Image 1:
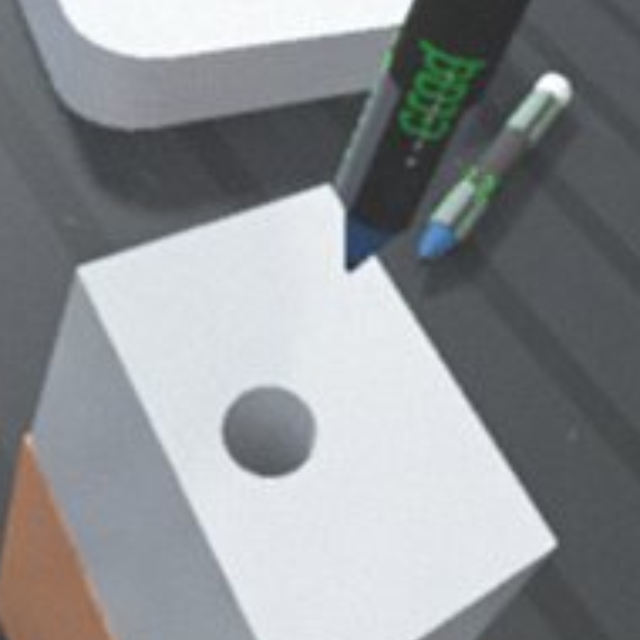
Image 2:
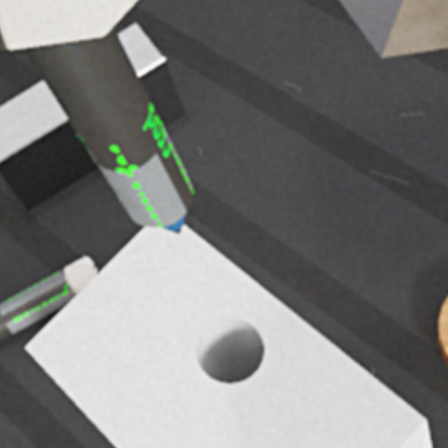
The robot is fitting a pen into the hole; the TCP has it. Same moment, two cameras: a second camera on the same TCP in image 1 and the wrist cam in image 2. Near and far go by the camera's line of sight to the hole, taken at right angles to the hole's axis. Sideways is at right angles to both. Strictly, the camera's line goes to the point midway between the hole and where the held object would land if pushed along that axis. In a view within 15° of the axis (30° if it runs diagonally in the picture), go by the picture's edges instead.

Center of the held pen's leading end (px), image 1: [348, 270]
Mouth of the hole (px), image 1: [270, 430]
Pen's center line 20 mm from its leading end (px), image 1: [401, 153]
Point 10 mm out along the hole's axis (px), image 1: [289, 393]
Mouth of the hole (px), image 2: [230, 350]
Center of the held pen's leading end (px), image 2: [178, 231]
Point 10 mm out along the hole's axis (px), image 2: [218, 331]
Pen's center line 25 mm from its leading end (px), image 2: [138, 160]
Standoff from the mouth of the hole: 43.6 mm
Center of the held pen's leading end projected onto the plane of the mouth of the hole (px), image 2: [233, 331]
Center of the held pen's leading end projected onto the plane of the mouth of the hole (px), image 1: [256, 455]
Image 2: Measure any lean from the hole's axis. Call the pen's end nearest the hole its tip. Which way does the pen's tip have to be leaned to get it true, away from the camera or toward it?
Toward
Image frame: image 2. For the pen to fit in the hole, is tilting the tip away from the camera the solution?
No
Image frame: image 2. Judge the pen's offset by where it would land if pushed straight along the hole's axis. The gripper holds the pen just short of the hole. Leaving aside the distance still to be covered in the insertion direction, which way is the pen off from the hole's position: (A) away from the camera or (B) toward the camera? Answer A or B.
A
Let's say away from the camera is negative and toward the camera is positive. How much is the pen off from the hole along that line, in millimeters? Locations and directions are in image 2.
-3.2 mm
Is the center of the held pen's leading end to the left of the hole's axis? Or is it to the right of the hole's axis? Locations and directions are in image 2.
Right
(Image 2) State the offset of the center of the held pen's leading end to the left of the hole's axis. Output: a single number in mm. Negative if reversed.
-2.5
